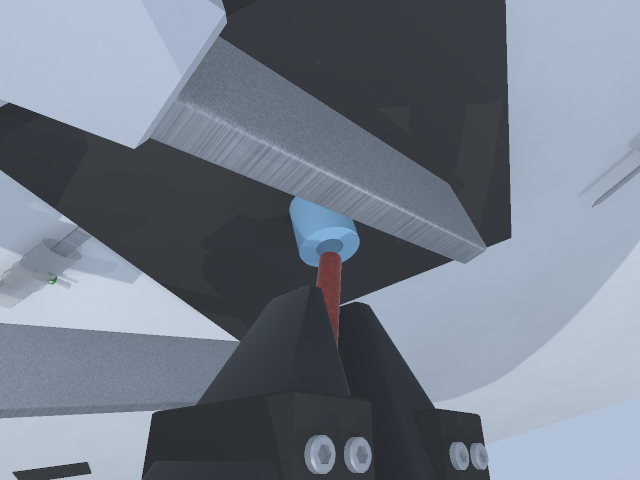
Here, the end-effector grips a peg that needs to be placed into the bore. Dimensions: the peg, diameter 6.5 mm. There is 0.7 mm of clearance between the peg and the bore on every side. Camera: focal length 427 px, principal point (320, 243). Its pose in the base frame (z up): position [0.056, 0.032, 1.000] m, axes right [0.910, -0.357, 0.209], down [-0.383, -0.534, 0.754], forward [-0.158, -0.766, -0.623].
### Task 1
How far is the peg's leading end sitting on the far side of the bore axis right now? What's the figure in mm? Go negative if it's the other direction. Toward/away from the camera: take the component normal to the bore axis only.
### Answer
4.0

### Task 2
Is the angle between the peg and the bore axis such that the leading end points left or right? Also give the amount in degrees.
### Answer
Right, 13°

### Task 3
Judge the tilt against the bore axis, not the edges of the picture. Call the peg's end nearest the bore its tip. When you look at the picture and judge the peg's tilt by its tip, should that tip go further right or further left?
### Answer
The tip should go further left.

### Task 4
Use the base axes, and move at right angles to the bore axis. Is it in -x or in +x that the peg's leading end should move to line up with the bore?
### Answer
+x

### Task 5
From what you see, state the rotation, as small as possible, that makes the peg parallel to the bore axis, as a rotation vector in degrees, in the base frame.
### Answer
[18, 10, 0]

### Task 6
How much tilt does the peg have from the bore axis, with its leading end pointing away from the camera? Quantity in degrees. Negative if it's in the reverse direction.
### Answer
17

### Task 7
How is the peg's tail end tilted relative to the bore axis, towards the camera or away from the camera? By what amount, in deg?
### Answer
Towards, 17°

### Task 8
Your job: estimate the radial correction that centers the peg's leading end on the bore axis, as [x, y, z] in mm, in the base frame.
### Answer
[1.5, 3.8, 0.0]

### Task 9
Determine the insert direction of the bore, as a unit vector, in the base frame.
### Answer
[0.00, 0.00, -1.00]

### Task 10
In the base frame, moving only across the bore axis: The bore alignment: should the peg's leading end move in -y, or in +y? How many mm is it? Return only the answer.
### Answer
+y, 3.8 mm

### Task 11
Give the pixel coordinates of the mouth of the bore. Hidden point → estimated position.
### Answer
(329, 248)

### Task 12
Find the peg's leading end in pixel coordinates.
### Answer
(330, 260)

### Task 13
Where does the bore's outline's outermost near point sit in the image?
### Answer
(327, 239)

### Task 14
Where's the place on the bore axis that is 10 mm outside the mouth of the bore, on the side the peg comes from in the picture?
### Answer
(337, 276)

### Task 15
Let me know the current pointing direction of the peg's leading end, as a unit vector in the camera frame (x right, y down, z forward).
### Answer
[0.07, -0.60, 0.80]

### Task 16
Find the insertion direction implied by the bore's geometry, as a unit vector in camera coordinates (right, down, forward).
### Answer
[-0.21, -0.75, 0.62]

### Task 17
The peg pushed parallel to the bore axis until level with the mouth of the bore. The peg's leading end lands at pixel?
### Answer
(329, 256)

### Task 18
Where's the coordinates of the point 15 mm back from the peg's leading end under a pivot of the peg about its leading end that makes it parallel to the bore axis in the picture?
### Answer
(342, 303)

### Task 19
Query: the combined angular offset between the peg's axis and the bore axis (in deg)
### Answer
21°
